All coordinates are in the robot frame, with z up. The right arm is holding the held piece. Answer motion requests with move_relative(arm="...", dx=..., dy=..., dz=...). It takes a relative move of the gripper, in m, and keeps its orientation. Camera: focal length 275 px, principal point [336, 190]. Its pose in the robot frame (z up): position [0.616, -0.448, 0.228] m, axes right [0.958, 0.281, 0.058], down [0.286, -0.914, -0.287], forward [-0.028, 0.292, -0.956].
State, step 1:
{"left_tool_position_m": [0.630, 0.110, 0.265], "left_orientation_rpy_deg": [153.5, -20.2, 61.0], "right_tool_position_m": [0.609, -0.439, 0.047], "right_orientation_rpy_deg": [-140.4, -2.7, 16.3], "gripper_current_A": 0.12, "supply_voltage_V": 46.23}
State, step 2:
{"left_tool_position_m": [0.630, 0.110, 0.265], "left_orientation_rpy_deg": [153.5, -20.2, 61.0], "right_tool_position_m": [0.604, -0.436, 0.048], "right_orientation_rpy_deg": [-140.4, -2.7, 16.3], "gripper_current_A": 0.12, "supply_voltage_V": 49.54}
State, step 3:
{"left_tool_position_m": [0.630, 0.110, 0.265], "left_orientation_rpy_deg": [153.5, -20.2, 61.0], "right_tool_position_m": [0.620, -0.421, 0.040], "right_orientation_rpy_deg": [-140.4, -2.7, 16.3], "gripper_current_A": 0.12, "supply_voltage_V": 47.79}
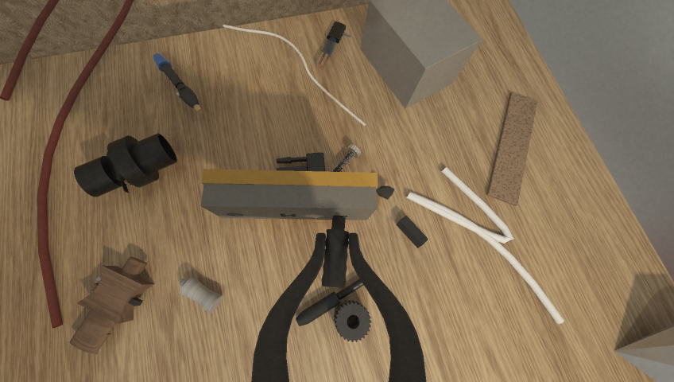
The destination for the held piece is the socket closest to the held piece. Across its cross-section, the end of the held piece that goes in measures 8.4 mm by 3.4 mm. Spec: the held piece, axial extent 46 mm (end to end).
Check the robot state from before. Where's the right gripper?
[0.620, -0.421, 0.040]

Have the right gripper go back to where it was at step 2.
move_relative(arm="right", dx=-0.016, dy=-0.015, dz=0.008)

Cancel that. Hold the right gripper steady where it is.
move_relative(arm="right", dx=0.000, dy=0.000, dz=0.000)
